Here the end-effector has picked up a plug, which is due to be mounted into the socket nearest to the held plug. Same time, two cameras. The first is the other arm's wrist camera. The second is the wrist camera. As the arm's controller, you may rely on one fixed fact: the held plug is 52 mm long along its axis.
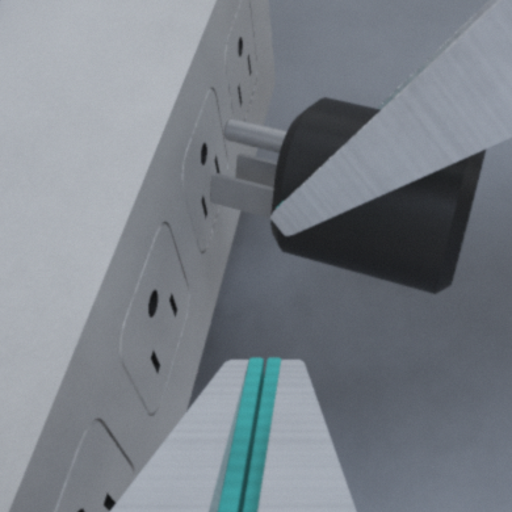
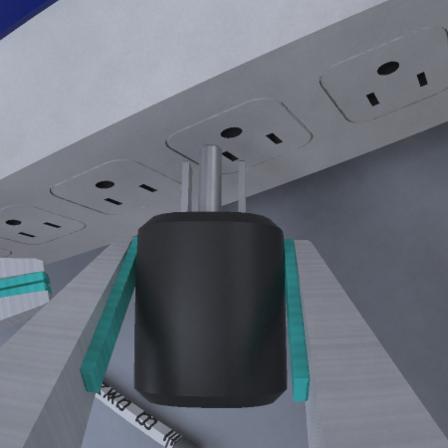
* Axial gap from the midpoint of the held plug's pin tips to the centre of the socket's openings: 6 mm
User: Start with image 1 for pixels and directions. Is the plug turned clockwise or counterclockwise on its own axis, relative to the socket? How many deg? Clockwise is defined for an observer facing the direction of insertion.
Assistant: Clockwise, 25 degrees
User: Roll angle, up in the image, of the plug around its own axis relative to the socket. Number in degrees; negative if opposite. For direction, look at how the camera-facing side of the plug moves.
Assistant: 25
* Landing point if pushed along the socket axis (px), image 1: (196, 152)
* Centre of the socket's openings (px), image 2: (242, 141)
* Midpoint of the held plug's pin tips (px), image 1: (226, 154)
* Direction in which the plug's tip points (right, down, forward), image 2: [-0.02, -0.92, 0.40]
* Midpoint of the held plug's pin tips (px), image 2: (213, 156)
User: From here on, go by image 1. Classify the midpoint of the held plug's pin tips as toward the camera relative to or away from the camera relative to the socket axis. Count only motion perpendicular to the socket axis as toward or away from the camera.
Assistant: Toward
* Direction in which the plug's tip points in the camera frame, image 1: [-0.95, -0.24, 0.21]
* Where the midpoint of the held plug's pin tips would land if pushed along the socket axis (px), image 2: (208, 132)
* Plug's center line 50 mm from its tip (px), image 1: (457, 212)
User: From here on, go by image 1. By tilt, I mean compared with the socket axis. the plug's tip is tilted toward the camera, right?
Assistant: no
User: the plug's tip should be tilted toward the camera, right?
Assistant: yes
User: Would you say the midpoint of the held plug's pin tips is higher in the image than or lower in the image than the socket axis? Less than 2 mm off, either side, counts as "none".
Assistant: Higher
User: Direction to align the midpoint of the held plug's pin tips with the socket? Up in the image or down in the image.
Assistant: Down
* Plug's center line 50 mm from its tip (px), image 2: (212, 387)
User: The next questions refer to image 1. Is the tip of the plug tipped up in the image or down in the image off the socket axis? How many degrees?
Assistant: Up, 9 degrees
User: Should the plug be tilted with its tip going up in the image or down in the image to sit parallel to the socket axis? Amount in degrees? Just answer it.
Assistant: Down, 9 degrees
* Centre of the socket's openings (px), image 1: (207, 171)
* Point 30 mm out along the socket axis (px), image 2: (268, 260)
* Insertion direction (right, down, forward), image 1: [-0.99, -0.09, 0.08]
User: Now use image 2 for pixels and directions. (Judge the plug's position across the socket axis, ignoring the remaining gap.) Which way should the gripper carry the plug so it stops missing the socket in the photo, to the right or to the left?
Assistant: It should carry it to the right.
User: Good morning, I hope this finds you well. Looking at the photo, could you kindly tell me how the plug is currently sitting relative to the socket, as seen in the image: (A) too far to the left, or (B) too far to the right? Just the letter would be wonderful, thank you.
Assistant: A
